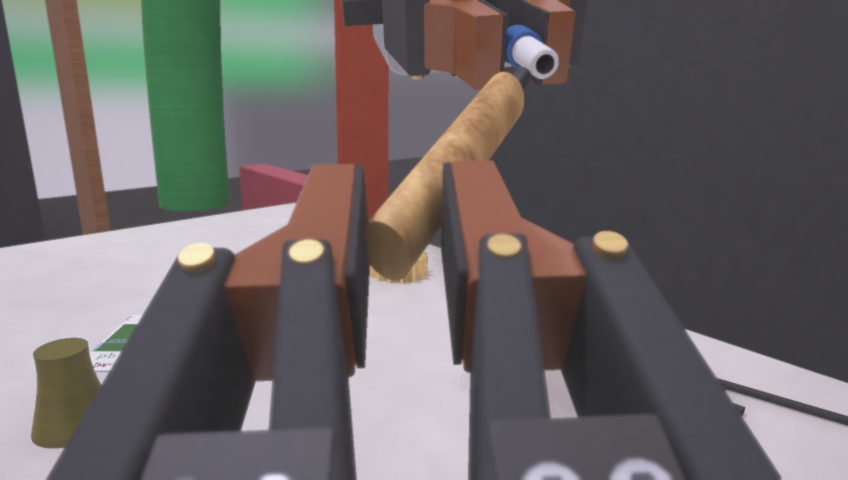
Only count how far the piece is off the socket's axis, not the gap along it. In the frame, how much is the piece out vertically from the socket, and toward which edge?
2.2 mm, toward the bottom edge
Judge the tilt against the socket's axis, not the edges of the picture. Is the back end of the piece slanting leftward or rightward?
It slants leftward.
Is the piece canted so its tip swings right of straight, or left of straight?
Right
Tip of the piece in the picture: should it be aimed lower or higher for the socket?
lower
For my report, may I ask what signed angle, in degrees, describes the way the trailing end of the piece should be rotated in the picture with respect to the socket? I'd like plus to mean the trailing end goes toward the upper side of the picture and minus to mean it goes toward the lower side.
+10°
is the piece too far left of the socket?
yes
